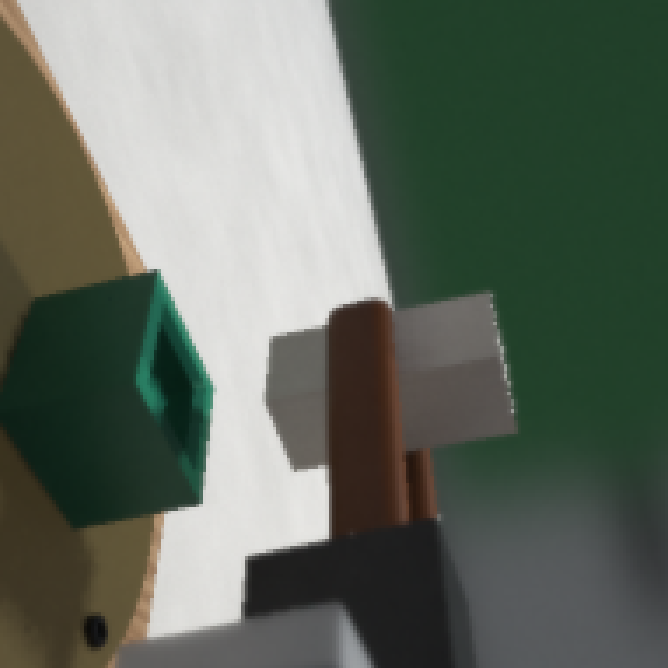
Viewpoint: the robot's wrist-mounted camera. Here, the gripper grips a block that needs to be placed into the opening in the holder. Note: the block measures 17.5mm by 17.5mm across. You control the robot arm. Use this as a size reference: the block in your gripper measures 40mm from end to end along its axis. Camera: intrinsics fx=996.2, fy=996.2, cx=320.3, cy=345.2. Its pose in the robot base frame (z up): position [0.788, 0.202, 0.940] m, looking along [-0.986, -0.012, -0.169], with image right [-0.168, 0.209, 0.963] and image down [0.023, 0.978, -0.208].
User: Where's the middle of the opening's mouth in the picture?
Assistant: (179, 385)
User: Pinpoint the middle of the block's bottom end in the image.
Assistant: (281, 403)
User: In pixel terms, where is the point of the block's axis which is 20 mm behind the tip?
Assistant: (390, 382)
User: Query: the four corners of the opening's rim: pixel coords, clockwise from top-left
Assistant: (166, 312), (202, 387), (193, 459), (153, 383)
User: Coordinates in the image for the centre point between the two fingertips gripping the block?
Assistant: (377, 362)
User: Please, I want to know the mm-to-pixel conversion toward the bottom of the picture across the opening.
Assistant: 5.8
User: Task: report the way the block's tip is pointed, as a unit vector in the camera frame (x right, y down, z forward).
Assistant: [-0.96, 0.19, 0.18]
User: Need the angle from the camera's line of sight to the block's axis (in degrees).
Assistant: 77
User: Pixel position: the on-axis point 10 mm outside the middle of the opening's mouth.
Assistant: (234, 373)
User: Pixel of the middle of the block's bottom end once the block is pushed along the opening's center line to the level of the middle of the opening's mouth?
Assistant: (202, 420)
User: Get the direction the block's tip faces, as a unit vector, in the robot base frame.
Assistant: [-0.02, -0.02, -1.00]
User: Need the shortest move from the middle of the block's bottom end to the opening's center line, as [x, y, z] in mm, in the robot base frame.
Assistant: [8.8, -7.0, 0.0]
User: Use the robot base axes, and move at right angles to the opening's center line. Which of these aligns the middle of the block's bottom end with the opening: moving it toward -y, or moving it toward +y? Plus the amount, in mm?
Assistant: 7 mm -y
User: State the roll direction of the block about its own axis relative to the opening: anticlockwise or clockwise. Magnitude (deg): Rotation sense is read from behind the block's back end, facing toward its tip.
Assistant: 2 deg clockwise
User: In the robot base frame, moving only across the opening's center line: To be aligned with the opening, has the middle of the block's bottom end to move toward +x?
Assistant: yes
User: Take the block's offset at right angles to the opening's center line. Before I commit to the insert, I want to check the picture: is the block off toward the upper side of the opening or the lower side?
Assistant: It's off toward the lower side in the picture.
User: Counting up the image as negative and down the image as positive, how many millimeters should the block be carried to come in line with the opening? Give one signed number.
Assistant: -7 mm
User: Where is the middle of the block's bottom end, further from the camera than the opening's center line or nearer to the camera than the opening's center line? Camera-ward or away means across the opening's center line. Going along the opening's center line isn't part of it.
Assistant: further
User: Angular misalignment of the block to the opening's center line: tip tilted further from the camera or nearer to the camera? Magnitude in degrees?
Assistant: 1 deg further
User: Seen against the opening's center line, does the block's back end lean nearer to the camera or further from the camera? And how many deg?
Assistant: 1 deg nearer
